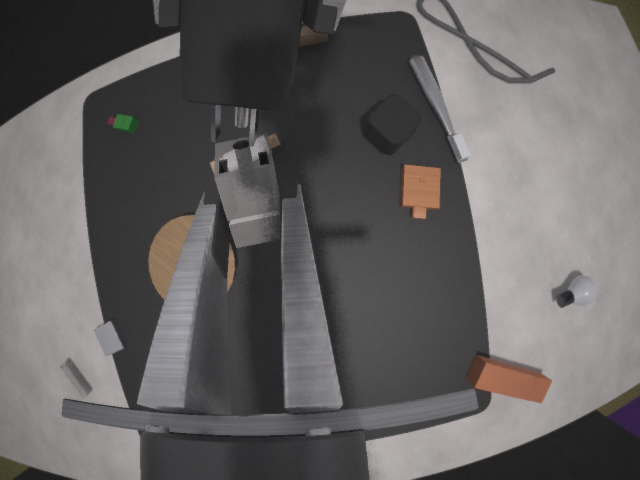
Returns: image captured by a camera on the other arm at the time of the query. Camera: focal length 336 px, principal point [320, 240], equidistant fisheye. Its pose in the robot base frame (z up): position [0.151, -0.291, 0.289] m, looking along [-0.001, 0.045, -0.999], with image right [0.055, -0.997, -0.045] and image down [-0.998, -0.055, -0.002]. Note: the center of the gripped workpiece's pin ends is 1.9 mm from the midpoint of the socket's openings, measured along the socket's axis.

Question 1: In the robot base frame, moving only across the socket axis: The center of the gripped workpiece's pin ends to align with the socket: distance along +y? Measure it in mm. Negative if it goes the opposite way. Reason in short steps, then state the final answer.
Move right ≈ 0.1 mm, along [0.29, -0.93, -0.21]
Move to the far side ≈ -11.1 mm, along [0.68, 0.35, -0.64]
y: 0.1 × -0.93 + -11.1 × 0.35 = -4.0 mm
Answer: -4.0
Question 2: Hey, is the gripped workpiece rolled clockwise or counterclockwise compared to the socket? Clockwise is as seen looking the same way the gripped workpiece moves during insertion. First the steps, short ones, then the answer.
Across its tip, its midline runs from [217, 130] to [257, 135]
Matched to the socket, that would run from [217, 133] to [258, 133]
So it's rolled about 15° clockwise
Answer: clockwise
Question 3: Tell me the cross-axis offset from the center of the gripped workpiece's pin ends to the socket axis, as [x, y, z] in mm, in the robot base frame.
[-7.5, -4.1, 7.1]
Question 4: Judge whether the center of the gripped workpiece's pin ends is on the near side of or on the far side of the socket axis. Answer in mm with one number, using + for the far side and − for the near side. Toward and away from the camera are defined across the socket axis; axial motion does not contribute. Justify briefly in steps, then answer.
Tip at [237, 133], socket at [242, 153]
Gap along the axis ≈ 1.9 mm
Pushed straight in, it lands at [238, 137]
Its miss has a component of 16.2 px to the far side
Scale that way ≈ 1.45 px/mm
Offset = 16.2 / 1.45 = 11.2 mm
Answer: 11.2
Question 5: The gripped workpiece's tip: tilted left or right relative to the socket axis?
left
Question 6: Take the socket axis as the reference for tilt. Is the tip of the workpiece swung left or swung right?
It's swung left.
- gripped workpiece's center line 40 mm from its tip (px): [246, 17]
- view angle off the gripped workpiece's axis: 62°
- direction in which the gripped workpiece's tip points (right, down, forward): [-0.17, 0.69, 0.70]
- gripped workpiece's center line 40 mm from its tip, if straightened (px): [216, 19]
